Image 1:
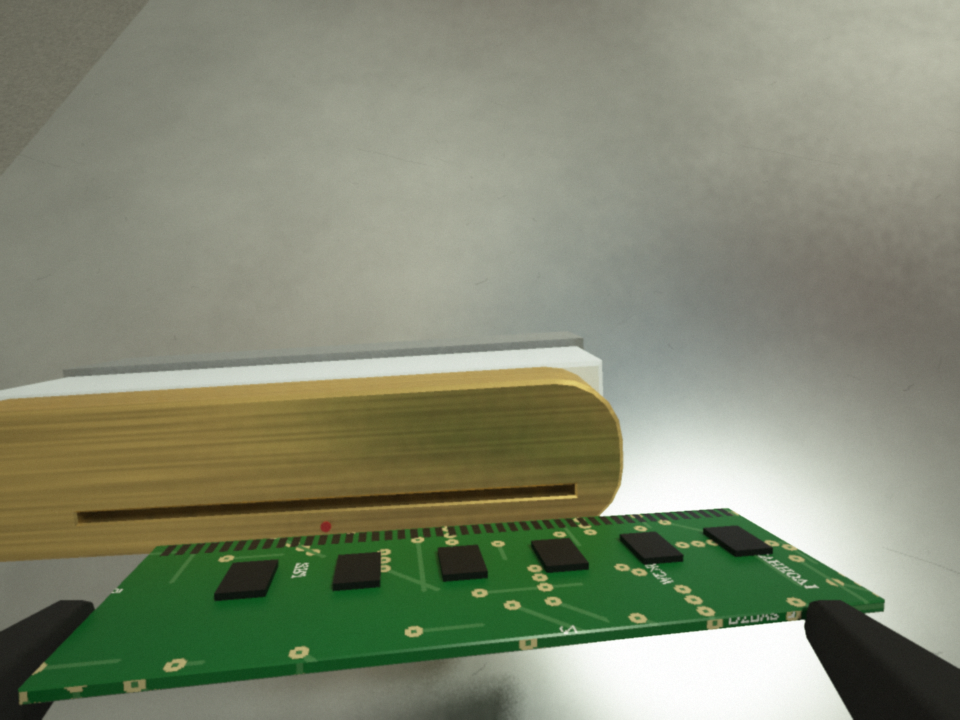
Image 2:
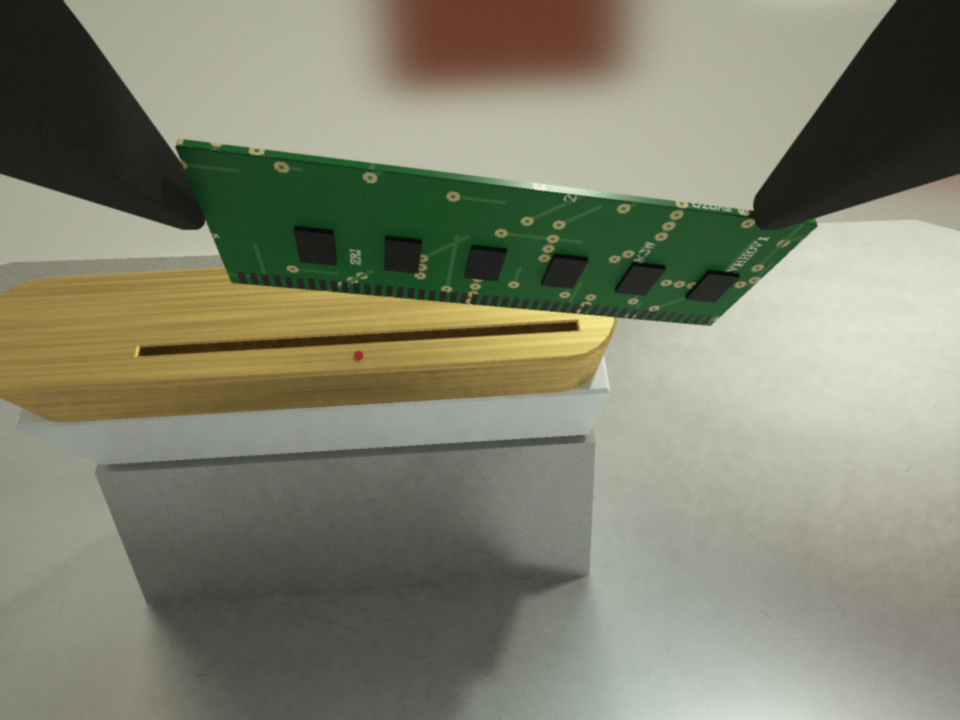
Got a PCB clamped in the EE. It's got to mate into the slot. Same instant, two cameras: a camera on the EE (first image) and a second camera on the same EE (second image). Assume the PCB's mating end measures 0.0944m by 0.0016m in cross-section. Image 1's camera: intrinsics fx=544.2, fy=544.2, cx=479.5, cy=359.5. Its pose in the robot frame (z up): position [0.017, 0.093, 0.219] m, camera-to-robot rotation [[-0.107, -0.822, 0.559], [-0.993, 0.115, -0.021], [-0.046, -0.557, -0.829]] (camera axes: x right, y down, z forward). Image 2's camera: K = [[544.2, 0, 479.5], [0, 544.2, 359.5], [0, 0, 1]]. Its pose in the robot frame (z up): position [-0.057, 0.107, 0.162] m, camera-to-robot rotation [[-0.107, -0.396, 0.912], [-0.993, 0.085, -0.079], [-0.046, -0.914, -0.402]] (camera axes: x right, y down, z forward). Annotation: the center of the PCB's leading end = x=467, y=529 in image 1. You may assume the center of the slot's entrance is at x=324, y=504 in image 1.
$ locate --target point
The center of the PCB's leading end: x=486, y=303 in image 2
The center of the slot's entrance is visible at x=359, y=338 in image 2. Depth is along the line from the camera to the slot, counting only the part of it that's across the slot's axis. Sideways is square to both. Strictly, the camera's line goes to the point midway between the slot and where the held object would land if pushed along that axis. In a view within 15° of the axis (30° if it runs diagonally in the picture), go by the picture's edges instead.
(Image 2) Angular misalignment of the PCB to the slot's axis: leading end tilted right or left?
Left
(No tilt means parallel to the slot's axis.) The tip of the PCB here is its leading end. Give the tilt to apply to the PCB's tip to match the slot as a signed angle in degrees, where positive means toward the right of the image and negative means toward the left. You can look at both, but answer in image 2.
+10°
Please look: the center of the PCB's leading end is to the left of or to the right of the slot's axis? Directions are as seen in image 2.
Right
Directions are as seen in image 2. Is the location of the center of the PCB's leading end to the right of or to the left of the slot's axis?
Right
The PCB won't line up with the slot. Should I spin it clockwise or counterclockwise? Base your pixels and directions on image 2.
Spin it 4° counterclockwise.
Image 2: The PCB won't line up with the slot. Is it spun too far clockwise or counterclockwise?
It's spun 4° too far clockwise.
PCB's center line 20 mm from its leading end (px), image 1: x=489, y=590
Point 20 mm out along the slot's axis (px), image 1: x=285, y=554
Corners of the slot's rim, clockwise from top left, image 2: x=147, y=345, x=568, y=321, x=570, y=330, x=145, y=355
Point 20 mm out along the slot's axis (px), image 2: x=336, y=286
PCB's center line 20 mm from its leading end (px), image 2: x=508, y=237
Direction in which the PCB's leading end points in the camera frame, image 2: [-0.17, 0.45, 0.88]
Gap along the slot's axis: 13 mm
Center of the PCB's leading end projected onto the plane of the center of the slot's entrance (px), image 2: x=486, y=333
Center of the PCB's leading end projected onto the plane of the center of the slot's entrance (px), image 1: x=469, y=500
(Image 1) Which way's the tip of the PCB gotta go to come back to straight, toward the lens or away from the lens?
Toward
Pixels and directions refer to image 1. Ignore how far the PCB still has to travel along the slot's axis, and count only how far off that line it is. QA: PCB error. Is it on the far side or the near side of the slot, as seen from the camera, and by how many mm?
Near side, 12 mm
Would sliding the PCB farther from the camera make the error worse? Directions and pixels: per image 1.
No
